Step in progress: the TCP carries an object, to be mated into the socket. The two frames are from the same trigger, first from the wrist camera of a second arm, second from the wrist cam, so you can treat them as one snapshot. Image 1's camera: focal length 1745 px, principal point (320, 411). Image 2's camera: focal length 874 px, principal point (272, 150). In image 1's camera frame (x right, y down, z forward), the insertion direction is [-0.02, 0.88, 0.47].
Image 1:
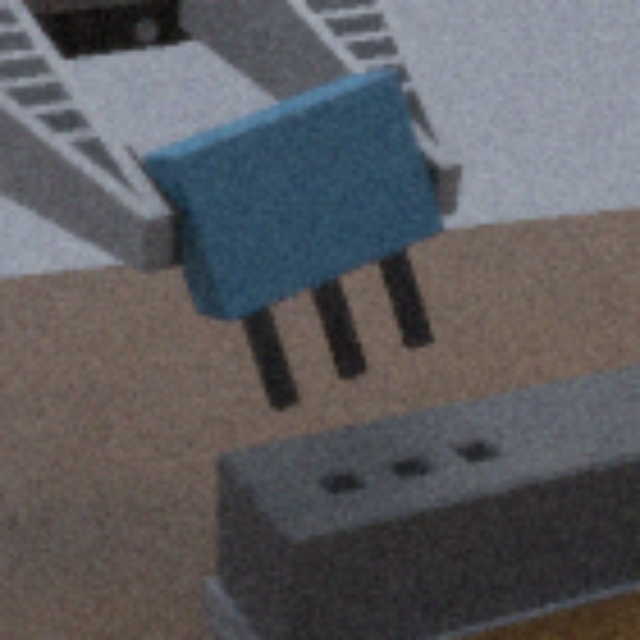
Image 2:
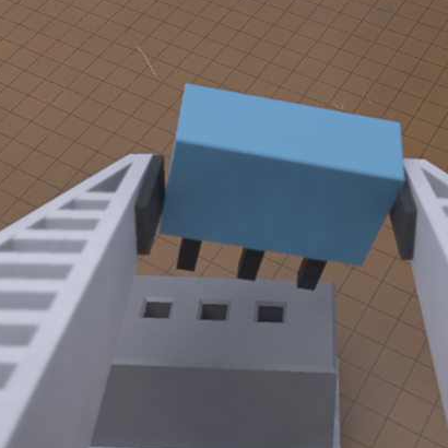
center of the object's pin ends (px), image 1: (353, 374)
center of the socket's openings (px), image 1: (410, 465)
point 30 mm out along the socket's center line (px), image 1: (419, 288)
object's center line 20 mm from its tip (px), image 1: (314, 251)
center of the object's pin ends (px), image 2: (246, 272)
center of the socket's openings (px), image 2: (213, 309)
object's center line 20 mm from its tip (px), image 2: (267, 211)
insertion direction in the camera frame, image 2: [-0.01, 0.87, 0.50]
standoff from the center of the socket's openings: 14.7 mm
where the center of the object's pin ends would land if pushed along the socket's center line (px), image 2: (247, 329)
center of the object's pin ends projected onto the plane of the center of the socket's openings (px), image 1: (351, 458)
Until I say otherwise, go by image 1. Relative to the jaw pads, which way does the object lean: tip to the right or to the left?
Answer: right
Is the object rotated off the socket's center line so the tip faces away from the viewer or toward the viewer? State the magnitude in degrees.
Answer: 9° toward
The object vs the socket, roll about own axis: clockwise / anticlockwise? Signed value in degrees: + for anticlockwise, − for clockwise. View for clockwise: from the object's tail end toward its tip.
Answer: 2
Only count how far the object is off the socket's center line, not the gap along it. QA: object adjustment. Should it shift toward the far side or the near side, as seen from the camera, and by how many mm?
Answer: Near side, 1.4 mm
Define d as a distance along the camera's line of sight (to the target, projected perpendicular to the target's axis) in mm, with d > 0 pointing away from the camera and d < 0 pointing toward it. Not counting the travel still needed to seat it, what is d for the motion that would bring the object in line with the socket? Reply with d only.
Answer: -1.4
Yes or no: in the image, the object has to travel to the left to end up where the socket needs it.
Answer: No
